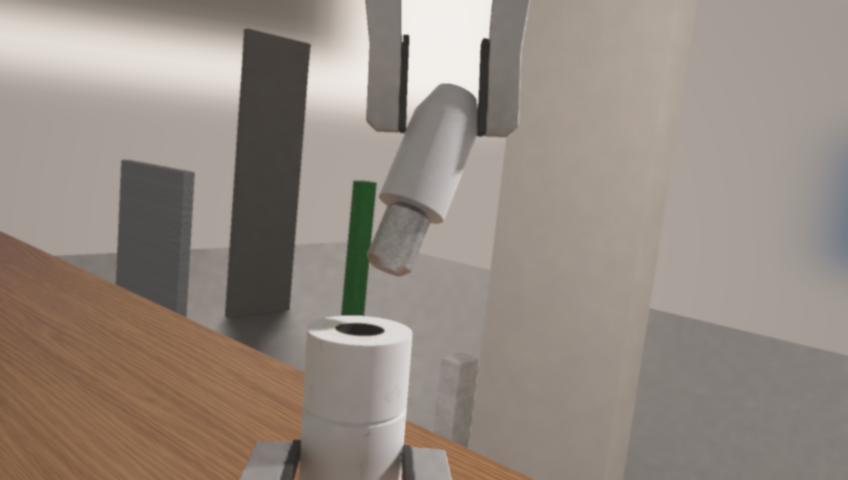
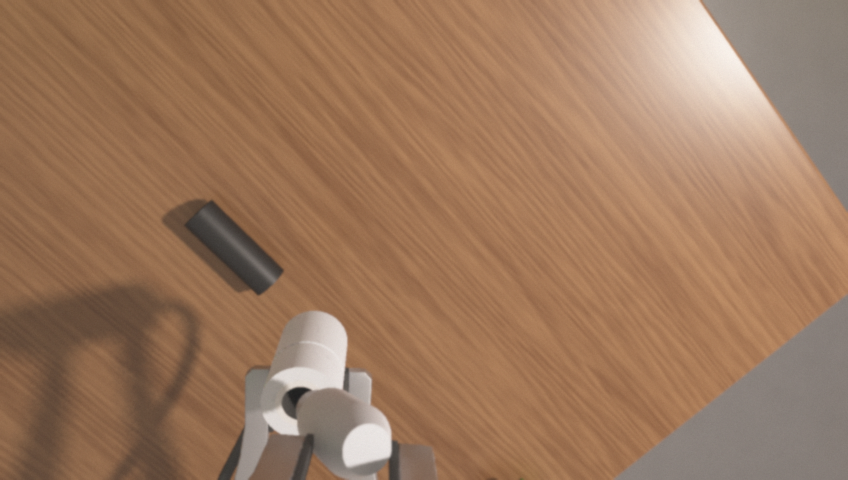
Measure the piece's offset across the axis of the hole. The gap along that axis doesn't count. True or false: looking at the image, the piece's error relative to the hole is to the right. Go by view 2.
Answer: True
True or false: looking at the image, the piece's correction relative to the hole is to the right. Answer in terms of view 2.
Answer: False
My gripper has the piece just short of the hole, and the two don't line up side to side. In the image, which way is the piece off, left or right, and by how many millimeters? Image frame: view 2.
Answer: Right, 4 mm
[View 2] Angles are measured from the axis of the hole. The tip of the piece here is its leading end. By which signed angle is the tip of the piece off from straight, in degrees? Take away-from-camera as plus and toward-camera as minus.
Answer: +22°
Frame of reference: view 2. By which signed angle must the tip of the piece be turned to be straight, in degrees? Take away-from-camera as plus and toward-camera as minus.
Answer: -22°
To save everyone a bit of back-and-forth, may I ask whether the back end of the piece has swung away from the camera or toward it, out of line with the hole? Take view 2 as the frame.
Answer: Toward
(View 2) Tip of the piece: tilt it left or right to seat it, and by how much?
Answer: Right by 15°
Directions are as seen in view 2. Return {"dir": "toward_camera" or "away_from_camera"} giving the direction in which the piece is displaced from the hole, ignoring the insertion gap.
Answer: {"dir": "toward_camera"}
